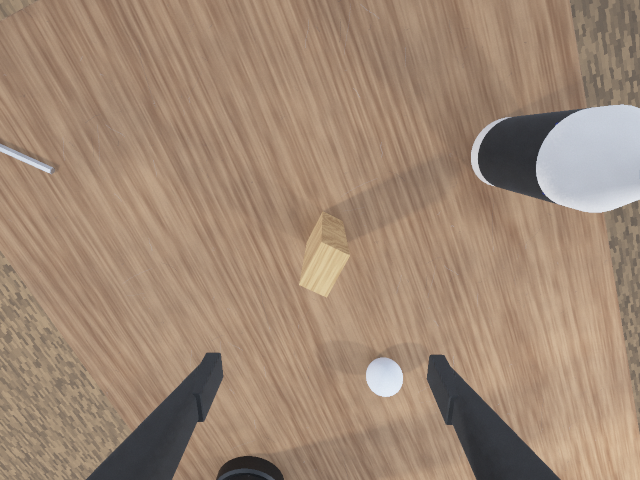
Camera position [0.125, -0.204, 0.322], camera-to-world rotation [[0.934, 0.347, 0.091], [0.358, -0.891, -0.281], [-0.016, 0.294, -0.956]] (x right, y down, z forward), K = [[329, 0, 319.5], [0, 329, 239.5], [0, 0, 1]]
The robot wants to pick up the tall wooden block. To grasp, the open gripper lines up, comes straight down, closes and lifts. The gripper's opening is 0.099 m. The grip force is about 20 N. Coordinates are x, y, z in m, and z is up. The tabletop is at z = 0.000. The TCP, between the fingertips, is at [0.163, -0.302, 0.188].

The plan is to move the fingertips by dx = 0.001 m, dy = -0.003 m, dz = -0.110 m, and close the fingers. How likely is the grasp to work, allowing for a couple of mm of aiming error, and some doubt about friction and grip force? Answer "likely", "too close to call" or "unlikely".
too close to call
